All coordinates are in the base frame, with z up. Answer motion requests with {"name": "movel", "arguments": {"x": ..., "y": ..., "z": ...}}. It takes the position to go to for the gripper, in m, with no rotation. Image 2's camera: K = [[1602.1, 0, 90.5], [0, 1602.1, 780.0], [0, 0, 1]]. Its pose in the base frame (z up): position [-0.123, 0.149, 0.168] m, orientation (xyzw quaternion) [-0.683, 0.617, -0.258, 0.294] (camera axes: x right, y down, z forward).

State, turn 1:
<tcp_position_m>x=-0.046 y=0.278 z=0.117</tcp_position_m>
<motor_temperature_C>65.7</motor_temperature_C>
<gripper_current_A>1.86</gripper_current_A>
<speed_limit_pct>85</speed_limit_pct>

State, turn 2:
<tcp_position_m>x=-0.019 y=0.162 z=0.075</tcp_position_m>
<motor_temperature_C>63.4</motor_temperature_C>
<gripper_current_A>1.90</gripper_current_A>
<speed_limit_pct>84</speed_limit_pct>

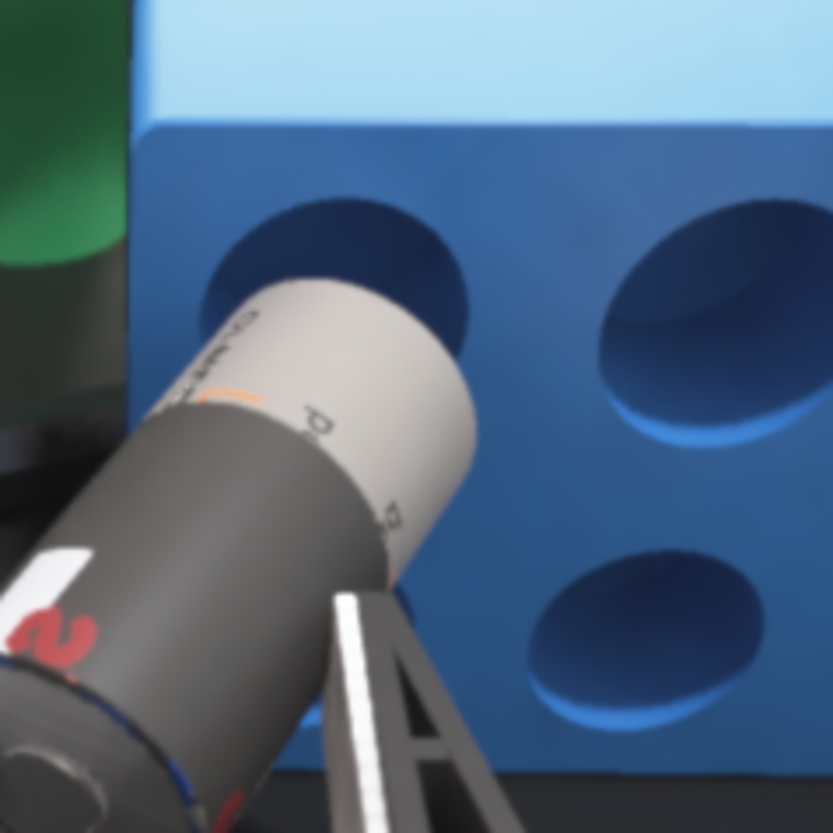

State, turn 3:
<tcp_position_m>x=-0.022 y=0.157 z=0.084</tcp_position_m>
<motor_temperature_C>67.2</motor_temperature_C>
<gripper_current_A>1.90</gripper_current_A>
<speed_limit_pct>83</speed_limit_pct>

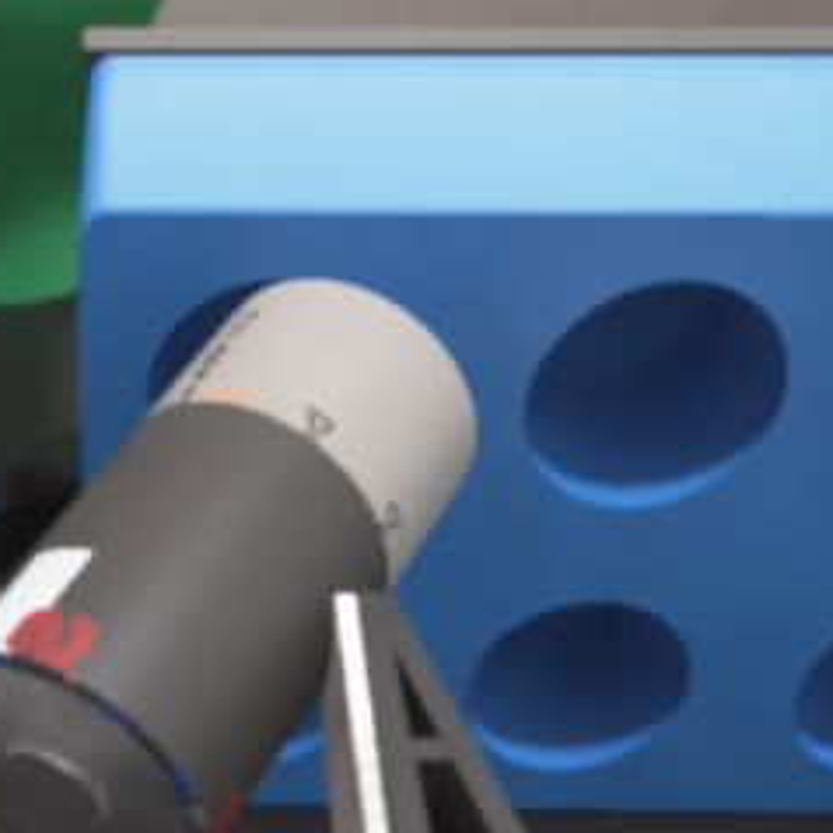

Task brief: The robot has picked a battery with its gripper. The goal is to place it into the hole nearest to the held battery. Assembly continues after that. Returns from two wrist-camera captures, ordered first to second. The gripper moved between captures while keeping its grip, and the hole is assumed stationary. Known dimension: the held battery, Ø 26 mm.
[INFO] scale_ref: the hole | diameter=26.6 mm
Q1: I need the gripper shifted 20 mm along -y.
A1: {"name": "movel", "arguments": {"x": -0.022, "y": 0.137, "z": 0.084}}
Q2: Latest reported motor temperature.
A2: 67.2 C
